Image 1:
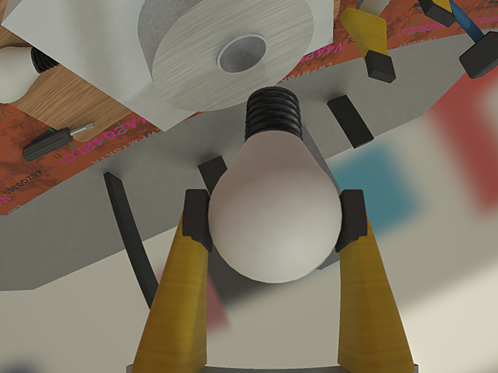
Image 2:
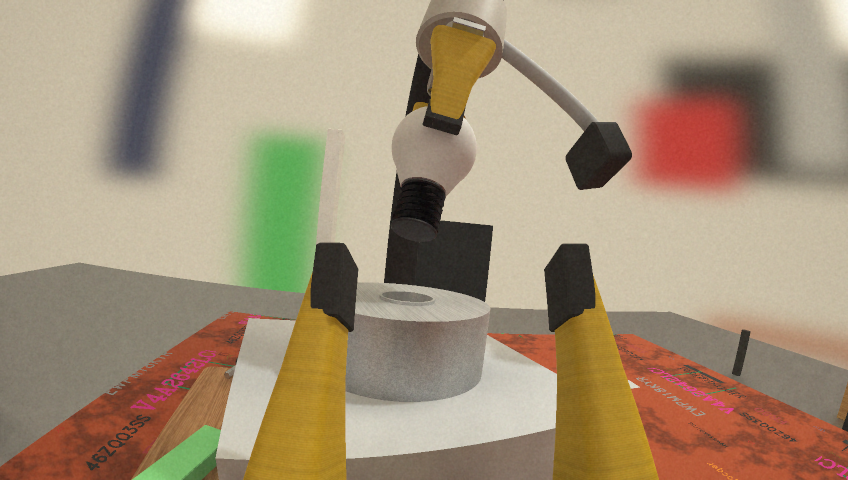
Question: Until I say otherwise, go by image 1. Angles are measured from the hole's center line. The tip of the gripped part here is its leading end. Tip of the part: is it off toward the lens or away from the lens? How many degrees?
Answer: Away from the lens, 18.9°

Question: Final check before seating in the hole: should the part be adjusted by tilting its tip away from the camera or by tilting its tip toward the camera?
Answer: It should be adjusted by tilting its tip 18.9° toward the camera.

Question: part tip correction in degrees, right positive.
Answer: -20.7

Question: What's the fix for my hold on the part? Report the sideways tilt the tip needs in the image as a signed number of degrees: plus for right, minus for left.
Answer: -20.7°
